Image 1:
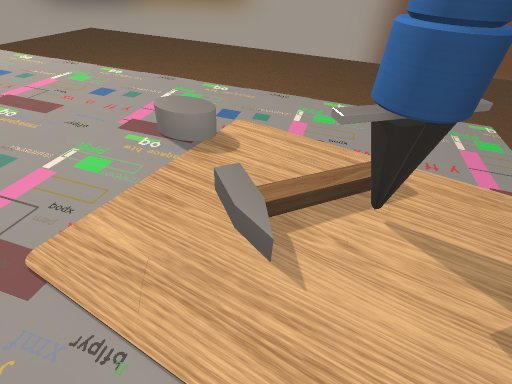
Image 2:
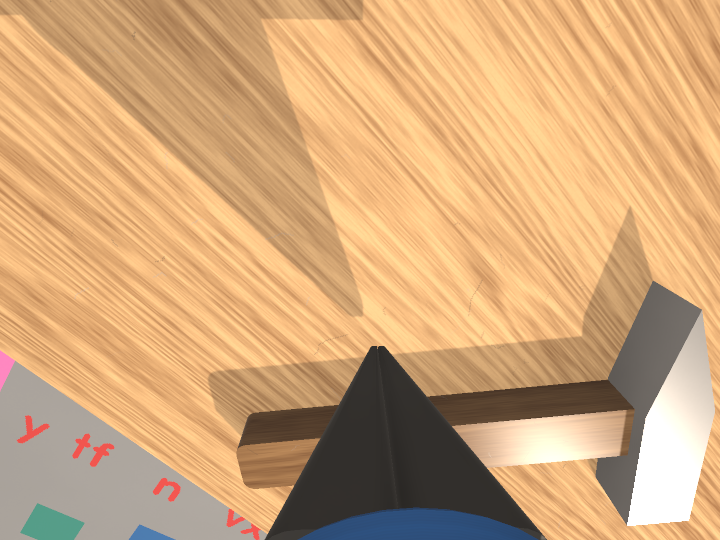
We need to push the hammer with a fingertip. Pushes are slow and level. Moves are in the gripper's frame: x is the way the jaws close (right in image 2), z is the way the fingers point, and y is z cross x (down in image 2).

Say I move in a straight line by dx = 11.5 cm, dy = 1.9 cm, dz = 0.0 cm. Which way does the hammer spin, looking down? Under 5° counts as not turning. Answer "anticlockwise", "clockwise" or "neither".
clockwise

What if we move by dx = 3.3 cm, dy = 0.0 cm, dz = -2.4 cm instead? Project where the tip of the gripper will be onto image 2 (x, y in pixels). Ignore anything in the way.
(485, 393)
